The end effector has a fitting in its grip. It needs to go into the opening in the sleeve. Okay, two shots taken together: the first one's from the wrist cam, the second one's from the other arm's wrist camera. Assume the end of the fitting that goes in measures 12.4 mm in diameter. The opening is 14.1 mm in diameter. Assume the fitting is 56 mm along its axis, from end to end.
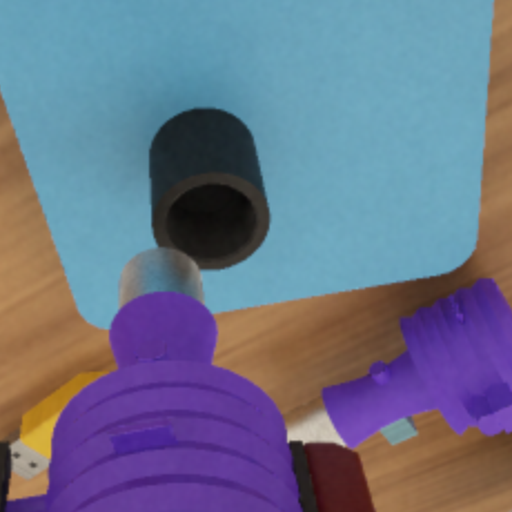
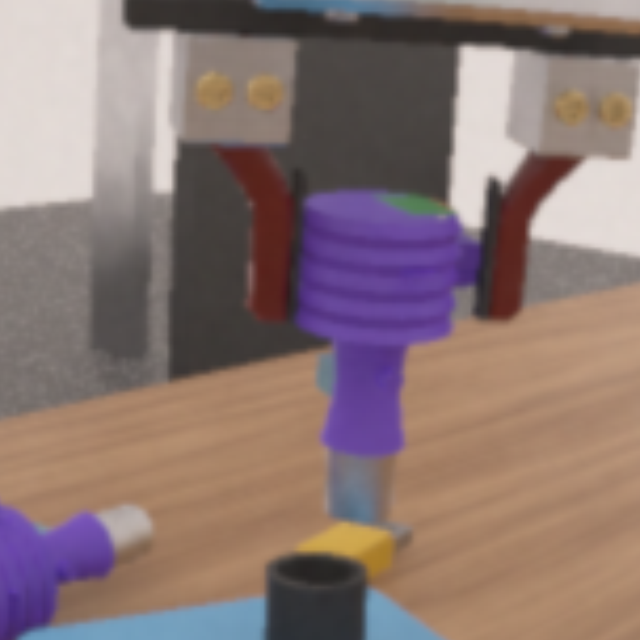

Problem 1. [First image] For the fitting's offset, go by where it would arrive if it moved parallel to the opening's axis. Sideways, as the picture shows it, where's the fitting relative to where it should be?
Too far left
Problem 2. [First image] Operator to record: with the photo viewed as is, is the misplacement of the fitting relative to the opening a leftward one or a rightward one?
Leftward
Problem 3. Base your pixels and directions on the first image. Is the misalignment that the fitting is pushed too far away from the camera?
Yes
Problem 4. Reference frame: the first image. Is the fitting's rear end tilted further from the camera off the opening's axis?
no
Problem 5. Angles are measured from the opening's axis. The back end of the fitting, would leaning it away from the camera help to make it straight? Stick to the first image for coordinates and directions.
Yes
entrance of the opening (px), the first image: (210, 224)
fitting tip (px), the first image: (160, 280)
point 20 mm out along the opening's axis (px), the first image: (221, 308)
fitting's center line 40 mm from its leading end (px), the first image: (170, 478)
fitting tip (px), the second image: (357, 511)
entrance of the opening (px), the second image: (317, 569)
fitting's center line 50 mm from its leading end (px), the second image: (379, 239)
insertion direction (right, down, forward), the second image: [-0.07, 0.96, 0.29]
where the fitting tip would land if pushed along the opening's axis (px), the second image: (355, 559)
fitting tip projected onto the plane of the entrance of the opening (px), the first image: (158, 243)
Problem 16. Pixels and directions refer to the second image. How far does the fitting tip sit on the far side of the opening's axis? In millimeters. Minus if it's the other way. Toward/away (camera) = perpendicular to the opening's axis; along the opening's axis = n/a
5.7
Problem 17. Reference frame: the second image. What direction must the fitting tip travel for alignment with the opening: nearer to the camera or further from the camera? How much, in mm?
nearer, 5.7 mm
